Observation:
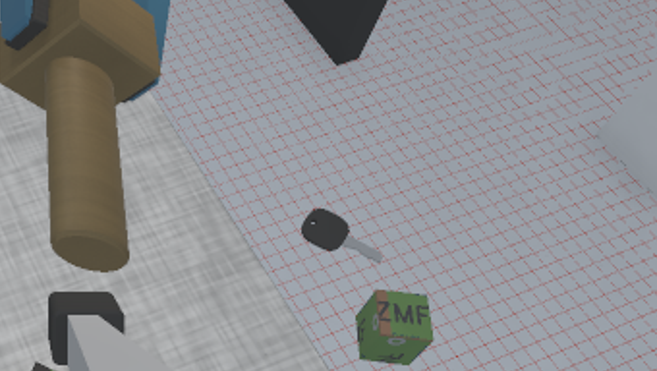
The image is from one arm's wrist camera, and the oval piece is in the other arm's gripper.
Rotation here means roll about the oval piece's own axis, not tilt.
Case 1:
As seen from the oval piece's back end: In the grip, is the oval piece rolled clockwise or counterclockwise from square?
counterclockwise

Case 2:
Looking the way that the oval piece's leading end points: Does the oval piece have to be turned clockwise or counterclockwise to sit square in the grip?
clockwise

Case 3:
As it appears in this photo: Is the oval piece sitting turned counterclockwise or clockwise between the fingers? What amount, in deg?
7.3° clockwise

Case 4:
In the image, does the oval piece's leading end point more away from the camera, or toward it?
toward
